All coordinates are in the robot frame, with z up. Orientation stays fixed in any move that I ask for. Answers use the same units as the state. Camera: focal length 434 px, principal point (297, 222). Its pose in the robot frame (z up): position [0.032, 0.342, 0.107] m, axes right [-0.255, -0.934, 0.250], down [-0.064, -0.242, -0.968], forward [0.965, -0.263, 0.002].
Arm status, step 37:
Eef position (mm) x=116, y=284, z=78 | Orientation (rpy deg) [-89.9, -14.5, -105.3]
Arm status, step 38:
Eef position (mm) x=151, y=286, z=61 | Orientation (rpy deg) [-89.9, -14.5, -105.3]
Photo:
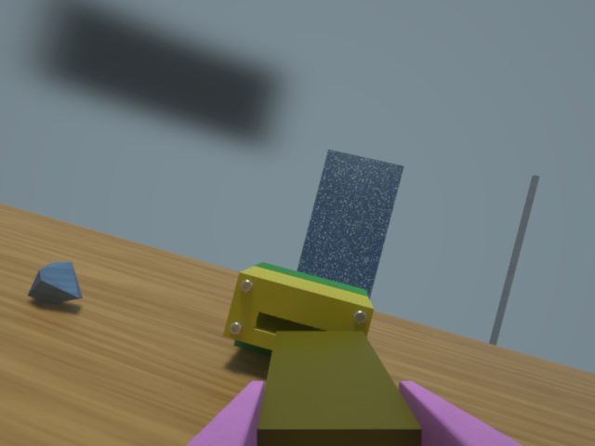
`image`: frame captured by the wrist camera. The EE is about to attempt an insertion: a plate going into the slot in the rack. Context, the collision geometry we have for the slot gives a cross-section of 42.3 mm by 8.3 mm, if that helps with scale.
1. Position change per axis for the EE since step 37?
x=35, y=2, z=-17

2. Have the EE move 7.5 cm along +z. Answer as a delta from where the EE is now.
x=0, y=0, z=75

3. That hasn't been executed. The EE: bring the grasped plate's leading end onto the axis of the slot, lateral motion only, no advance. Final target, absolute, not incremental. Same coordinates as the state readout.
x=155, y=296, z=59
